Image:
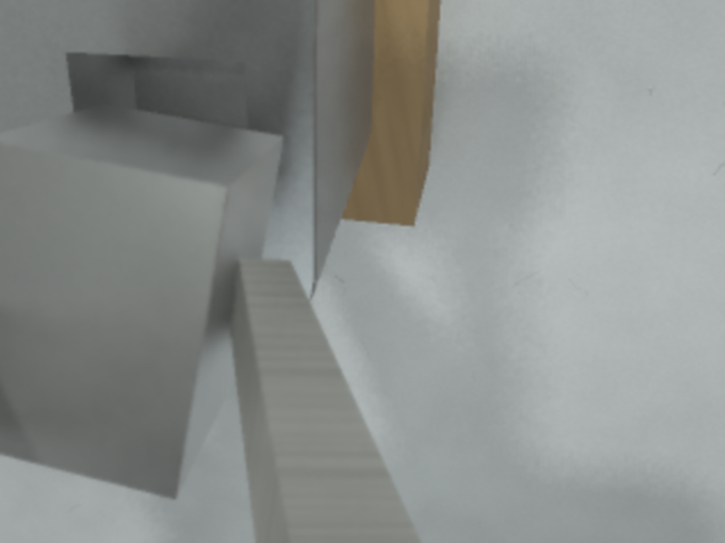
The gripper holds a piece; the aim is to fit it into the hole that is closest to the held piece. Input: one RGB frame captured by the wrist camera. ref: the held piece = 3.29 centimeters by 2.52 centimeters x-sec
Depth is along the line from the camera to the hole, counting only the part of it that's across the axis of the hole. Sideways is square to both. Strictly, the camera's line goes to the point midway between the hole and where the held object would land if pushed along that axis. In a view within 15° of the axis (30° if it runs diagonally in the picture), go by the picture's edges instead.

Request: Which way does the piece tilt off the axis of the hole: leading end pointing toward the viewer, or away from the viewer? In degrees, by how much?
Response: away, 20.3°
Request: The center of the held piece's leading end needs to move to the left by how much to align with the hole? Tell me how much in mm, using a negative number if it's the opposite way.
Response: 7.0
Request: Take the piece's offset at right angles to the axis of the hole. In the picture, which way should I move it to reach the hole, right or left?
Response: left
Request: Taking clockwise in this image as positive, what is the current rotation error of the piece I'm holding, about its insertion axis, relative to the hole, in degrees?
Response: +7.6°
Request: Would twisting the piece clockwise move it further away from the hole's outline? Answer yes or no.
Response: Yes
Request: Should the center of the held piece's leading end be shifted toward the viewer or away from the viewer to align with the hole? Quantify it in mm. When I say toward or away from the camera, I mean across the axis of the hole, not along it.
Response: toward, 0.3 mm
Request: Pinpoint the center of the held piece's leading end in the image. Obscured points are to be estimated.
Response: [173, 236]
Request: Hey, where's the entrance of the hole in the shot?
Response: [161, 165]
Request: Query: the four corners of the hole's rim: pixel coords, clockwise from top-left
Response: [65, 51], [244, 61], [252, 271], [92, 252]
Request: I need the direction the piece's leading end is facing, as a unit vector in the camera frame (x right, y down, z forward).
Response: [0.24, -0.22, 0.95]
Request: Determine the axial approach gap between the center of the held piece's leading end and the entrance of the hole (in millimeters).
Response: 12.8 mm
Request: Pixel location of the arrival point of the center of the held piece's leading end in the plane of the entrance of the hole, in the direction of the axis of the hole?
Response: [200, 192]
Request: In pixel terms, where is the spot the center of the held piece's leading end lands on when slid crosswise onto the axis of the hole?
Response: [132, 208]
